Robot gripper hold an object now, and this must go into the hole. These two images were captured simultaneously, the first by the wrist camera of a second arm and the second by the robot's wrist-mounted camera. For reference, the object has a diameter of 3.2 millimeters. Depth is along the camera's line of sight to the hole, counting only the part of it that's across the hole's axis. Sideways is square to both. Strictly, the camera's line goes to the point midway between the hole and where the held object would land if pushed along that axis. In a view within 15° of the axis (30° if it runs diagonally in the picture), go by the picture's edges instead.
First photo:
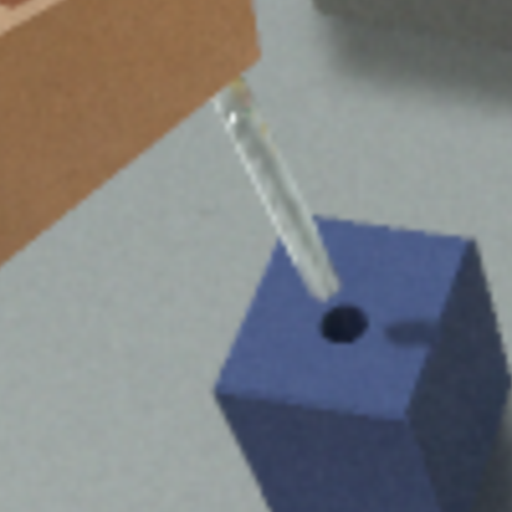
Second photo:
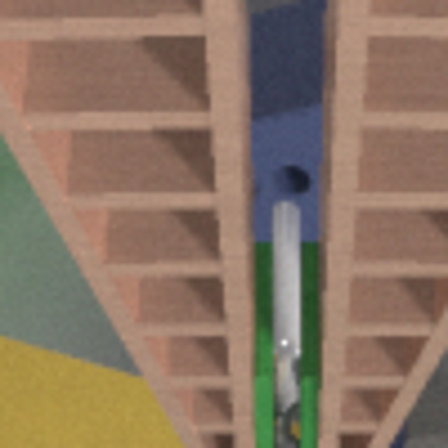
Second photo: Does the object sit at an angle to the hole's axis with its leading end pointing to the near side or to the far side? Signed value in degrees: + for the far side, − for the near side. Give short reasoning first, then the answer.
Leading end at [285, 210]
30 mm back along its center line: [285, 386]
If it were straight, that would be at [255, 386]
The difference has a component of 4.1 px to the near side
At about 6.59 px/mm, that's 4.1 / 6.59 = 0.6 mm
Its tail end leans asin(0.6 / 30) = 1° that way, so its leading end points to the far side
=> 1
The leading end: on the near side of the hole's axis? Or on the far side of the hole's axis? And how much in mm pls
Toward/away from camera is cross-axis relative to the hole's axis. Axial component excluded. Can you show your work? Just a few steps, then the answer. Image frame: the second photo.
The second photo: leading end at [285, 210], hole at [291, 180]
The first photo: leading end at [325, 288], hole at [344, 324]
Let g be the gap along the axis, d the offset away from the second photo's camera, and s the offset to the right in the second photo
s ≈ -0.1 mm
In the second photo it looks 3.6 mm out along the axis: 0.62 g + 0.79 d = 3.6
In the first photo it looks -0.5 mm across the axis (right is positive): 0.89 d - 0.46 s = -0.5
Solving: g = 6.6 mm, d = -0.6 mm
=> 0.6 mm to the near side
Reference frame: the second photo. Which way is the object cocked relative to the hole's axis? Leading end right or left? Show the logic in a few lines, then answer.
Leading end at [285, 210]
30 mm back along its center line: [285, 386]
If it were straight, that would be at [255, 386]
The difference has a component of 29.5 px right
At about 9.43 px/mm, that's 29.5 / 9.43 = 3.1 mm
Its tail end leans asin(3.1 / 30) = 6° that way, so its leading end points left
=> left
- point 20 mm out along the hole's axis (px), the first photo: [296, 195]
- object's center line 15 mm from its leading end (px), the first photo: [274, 182]
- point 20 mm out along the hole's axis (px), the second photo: [273, 287]
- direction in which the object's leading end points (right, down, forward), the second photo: [0.00, -0.77, 0.64]
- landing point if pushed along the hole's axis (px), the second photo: [291, 177]
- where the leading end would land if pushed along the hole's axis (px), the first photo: [340, 328]
